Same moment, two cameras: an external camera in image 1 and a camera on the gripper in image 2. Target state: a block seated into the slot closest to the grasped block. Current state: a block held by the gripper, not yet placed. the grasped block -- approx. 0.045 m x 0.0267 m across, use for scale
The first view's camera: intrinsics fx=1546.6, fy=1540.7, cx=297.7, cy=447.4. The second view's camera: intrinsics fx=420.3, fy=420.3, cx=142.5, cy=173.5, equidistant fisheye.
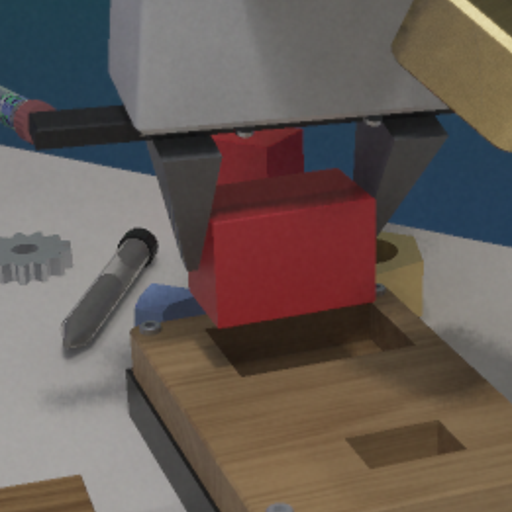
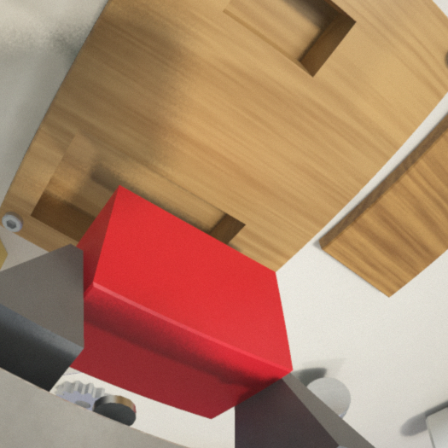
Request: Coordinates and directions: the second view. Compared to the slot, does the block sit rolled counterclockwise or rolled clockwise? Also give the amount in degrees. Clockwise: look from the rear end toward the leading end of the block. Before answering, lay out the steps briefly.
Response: Across its leading end, its midline runs from (93, 224) to (240, 299)
Matched to the slot, that would run from (93, 224) to (240, 299)
So it's rolled about 0°
So: 0°

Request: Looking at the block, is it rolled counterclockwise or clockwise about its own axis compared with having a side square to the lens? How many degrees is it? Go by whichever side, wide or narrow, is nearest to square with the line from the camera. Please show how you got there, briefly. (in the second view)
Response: Across its leading end, its midline runs from (93, 224) to (240, 299)
Square to the camera, that would run from (84, 258) to (259, 269)
So it's rolled about 31° clockwise
So: clockwise, 31°

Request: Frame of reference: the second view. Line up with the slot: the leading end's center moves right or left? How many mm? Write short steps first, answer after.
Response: Leading end at (171, 265), slot at (134, 221)
Gap along the axis ≈ 16.3 mm
Pushed straight in, it lands at (174, 225)
Its miss has a component of 40.3 px right
Scale that way ≈ 3.6 px/mm
Offset = 40.3 / 3.6 = 11.2 mm
So: left, 11.2 mm
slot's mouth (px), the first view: (308, 337)
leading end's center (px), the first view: (281, 297)
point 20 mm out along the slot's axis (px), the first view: (307, 272)
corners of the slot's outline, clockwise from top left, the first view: (204, 329), (369, 300), (416, 345), (241, 377)
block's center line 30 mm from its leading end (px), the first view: (278, 194)
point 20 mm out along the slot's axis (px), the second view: (124, 270)
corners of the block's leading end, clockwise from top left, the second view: (120, 186), (272, 271), (210, 324), (70, 256)
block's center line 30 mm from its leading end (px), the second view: (164, 367)
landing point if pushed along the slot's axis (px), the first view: (282, 350)
